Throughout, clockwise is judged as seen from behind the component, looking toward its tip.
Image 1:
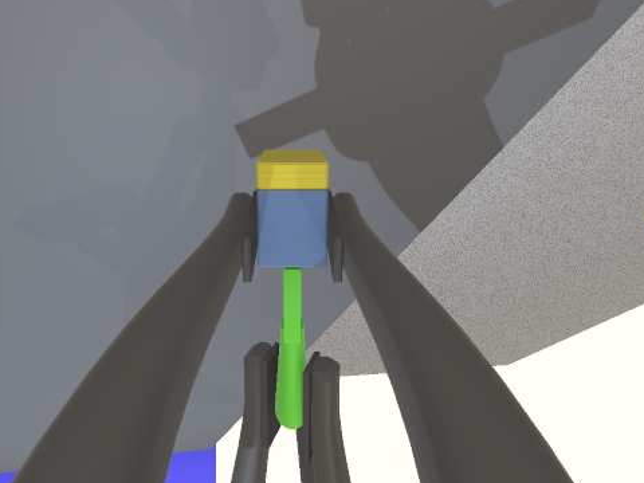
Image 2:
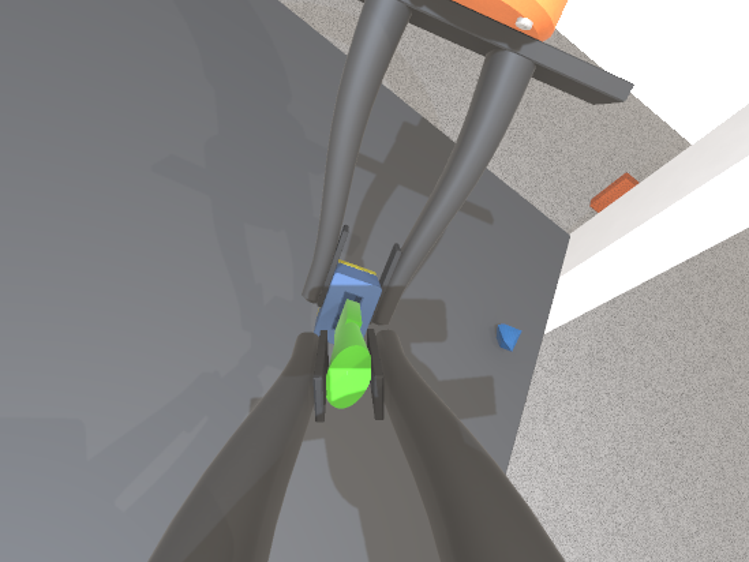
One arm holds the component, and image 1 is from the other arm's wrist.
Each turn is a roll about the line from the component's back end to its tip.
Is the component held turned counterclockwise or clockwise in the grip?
clockwise
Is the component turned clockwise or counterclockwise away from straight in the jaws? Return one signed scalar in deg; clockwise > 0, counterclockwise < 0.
21
